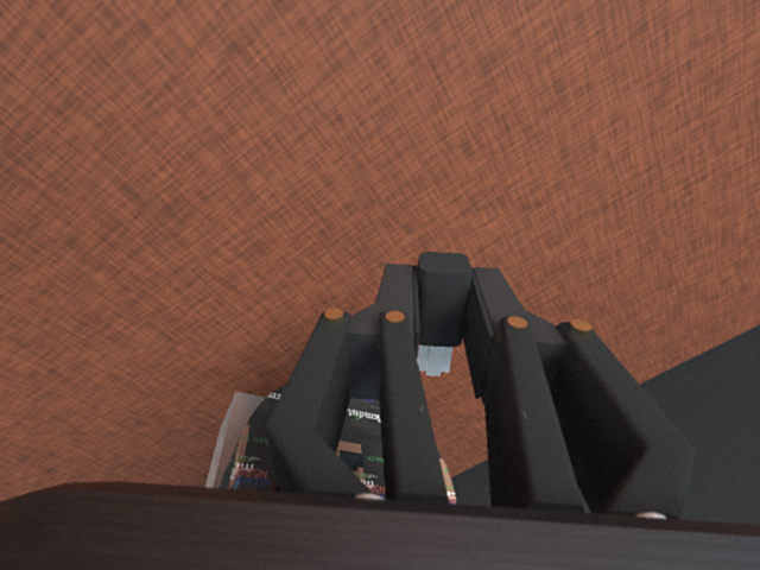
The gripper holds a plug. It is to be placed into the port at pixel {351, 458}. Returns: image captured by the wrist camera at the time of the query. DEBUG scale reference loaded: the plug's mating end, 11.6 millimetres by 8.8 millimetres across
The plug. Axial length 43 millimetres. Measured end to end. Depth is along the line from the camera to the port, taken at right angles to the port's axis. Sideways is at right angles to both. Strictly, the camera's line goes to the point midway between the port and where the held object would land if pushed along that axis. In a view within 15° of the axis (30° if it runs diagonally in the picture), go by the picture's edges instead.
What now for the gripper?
Swing the plug's back end 21 deg right and 16 deg farther from the camera, pivoting on its leading end. Twist it 12 deg counterclockwise, as seen from its back end. Shift the plug 4.3 mm left and 5.3 mm farther from the camera. Then push it straight in.
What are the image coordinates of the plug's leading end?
(432, 365)
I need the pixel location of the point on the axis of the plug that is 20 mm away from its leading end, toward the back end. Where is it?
(437, 322)
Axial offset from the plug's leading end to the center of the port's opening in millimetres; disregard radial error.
70.3 mm
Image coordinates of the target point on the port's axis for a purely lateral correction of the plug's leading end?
(427, 352)
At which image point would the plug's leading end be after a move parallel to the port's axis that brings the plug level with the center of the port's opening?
(353, 472)
